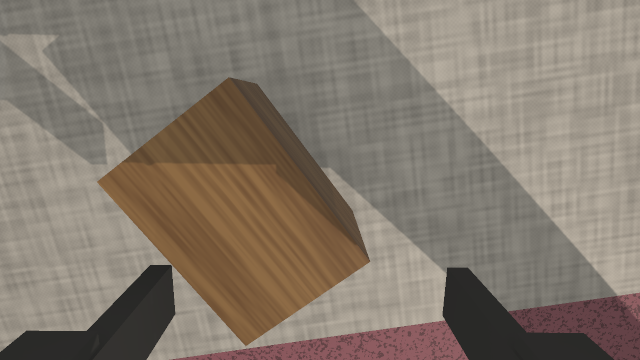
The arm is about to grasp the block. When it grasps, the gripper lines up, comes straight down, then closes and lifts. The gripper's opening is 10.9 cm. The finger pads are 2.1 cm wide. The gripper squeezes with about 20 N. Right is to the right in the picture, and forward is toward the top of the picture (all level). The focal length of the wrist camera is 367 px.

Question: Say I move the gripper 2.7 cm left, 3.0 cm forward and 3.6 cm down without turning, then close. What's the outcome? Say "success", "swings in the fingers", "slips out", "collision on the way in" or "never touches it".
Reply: success

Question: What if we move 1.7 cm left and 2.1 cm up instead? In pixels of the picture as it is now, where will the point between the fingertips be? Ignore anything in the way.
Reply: [260, 321]

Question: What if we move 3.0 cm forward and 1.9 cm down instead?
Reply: [310, 203]

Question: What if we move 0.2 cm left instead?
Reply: [305, 289]

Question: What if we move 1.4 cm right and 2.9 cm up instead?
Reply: [351, 334]

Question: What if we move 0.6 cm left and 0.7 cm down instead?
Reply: [296, 281]

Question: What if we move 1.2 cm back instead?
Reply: [310, 314]
